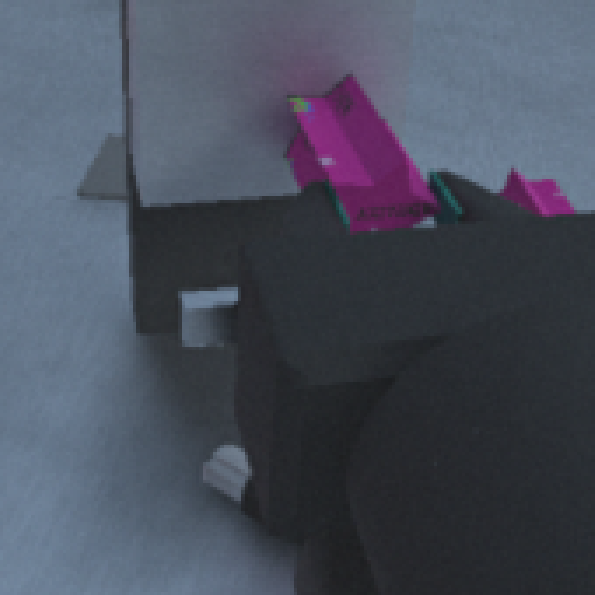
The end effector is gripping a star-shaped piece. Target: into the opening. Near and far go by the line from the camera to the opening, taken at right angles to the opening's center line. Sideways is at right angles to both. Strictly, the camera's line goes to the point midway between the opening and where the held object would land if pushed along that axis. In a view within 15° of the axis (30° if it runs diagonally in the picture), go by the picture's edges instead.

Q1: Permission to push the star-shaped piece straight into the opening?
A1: Yes. It's lined up and straight, so guide it straight in.
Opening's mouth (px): (331, 123)
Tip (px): (332, 125)
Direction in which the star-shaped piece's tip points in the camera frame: [-0.17, -0.52, 0.84]
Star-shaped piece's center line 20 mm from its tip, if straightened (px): (350, 158)
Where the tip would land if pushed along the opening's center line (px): (331, 123)
